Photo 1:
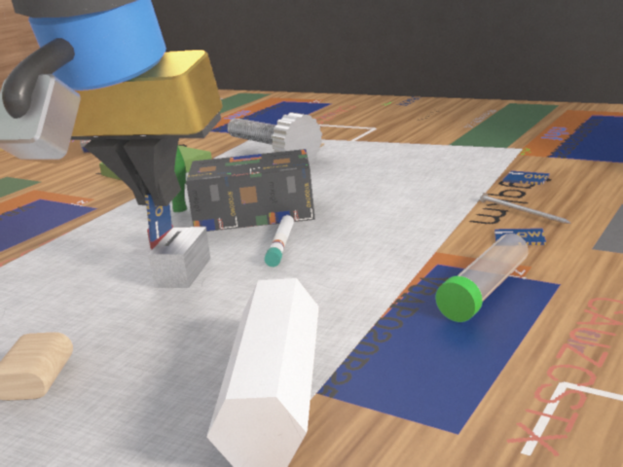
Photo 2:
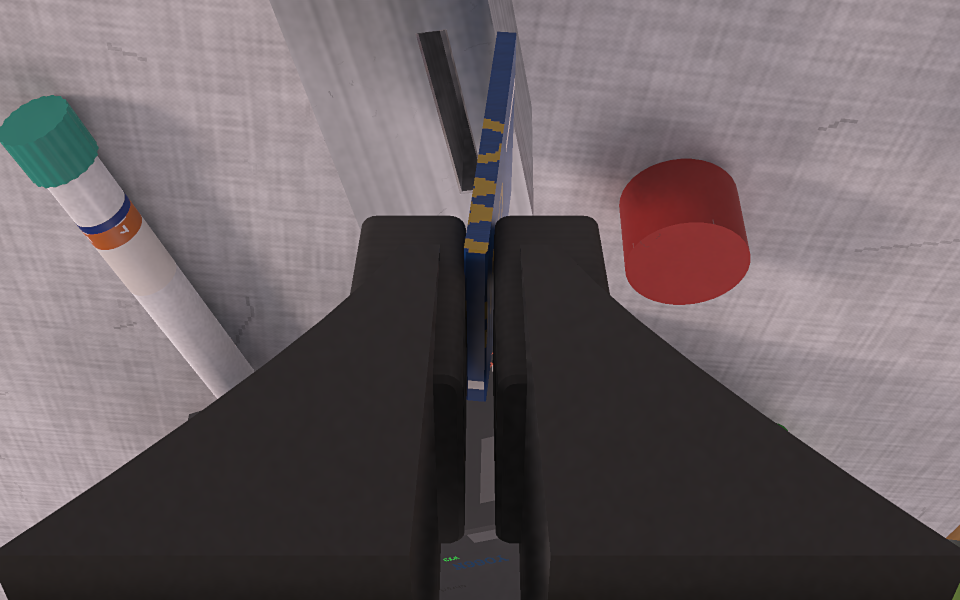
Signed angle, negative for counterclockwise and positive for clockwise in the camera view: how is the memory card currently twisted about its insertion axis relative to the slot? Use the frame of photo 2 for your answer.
10.6°
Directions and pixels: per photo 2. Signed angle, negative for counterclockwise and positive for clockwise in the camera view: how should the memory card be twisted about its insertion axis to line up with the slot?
-10.6°
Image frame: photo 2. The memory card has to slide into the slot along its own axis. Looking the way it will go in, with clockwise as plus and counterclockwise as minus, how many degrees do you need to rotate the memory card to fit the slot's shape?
-10.6°
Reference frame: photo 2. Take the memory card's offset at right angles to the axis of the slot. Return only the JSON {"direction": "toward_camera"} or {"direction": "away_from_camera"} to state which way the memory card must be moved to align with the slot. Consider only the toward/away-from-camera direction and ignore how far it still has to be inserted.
{"direction": "away_from_camera"}
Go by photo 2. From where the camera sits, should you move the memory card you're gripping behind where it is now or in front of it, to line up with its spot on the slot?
Behind
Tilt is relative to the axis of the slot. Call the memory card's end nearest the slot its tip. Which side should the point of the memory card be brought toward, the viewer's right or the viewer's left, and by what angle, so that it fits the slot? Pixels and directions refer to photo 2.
The viewer's left, 4.7°
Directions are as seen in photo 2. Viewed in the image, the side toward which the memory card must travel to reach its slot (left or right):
Left
